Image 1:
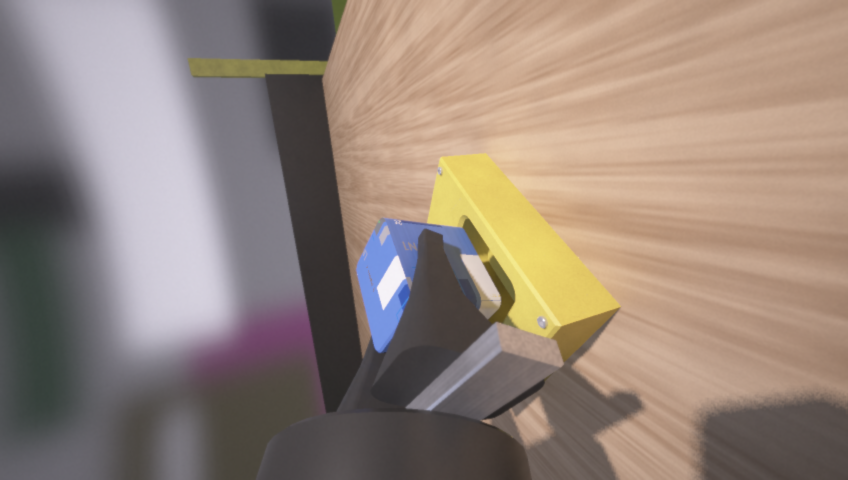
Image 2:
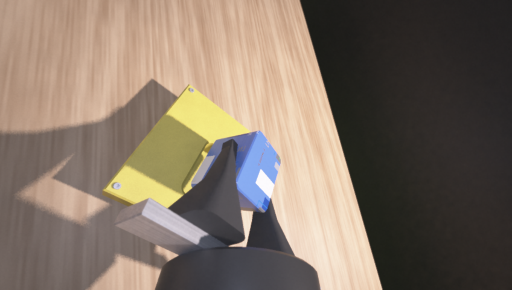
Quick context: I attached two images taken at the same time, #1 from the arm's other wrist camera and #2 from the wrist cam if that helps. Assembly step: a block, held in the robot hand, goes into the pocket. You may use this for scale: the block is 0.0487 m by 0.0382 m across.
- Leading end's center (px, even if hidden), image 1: [461, 283]
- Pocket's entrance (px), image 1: [475, 276]
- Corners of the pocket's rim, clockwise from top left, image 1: [463, 213], [516, 294], [488, 341], [447, 265]
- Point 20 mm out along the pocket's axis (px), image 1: [440, 285]
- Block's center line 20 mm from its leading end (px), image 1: [428, 283]
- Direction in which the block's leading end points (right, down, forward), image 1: [0.85, 0.08, 0.53]
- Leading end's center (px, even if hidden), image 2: [218, 173]
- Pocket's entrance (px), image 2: [216, 175]
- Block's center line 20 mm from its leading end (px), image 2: [236, 171]
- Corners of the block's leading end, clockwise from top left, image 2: [217, 138], [240, 163], [220, 209], [189, 185]
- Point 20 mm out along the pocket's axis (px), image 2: [227, 170]
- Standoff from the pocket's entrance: 0.82 cm
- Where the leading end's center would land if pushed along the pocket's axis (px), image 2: [214, 174]
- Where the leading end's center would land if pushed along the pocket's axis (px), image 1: [475, 280]
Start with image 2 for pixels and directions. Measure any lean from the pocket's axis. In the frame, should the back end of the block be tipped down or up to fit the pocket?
up
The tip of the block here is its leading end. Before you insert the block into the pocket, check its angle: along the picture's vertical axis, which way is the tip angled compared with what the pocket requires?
Up
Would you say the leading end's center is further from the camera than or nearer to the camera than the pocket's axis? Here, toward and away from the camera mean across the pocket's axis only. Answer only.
Nearer
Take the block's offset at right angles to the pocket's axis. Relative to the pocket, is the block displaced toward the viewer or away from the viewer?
Toward the viewer
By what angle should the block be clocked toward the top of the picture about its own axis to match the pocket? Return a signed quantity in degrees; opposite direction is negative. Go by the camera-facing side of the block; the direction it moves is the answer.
-2.3
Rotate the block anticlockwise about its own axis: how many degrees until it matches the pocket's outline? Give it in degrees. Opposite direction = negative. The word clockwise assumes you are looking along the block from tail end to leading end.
2.3
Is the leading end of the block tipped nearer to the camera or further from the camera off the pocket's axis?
Nearer
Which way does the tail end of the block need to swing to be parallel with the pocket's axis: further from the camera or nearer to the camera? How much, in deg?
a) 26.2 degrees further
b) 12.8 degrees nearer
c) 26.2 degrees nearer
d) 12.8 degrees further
b
